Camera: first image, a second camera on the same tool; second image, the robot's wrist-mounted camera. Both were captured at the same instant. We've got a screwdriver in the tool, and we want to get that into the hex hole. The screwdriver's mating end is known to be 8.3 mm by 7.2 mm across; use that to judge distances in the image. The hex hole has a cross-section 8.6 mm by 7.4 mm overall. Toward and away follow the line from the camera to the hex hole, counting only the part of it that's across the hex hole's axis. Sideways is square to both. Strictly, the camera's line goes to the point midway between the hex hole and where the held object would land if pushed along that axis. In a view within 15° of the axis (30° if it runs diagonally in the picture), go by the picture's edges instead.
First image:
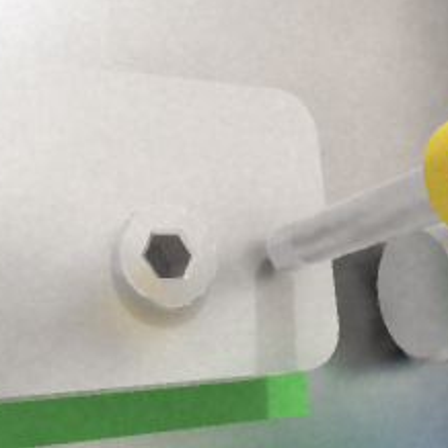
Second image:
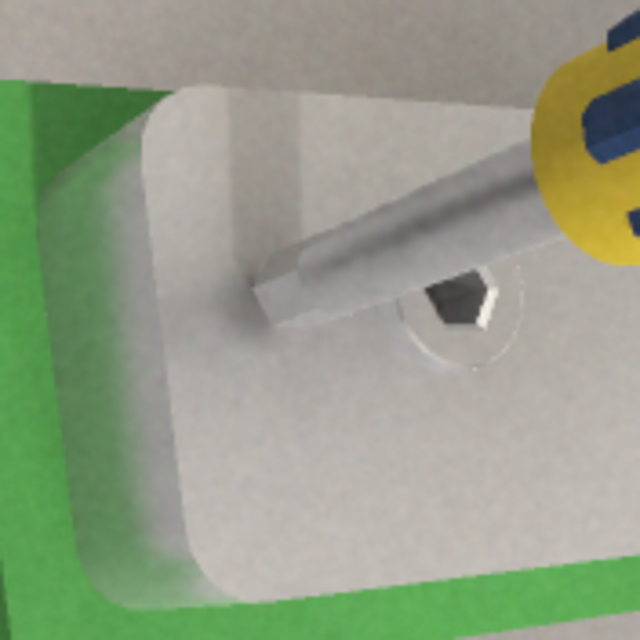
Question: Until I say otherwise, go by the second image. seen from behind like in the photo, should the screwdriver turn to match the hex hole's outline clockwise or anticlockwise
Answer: anticlockwise
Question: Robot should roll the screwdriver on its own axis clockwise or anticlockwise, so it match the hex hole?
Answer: anticlockwise
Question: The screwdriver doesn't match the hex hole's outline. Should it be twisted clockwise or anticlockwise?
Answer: anticlockwise
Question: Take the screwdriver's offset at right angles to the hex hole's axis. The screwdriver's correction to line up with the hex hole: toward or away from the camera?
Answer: Away
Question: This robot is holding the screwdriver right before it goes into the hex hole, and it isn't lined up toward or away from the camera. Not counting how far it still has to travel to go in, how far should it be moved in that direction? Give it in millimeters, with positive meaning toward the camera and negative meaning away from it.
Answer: -21.4 mm
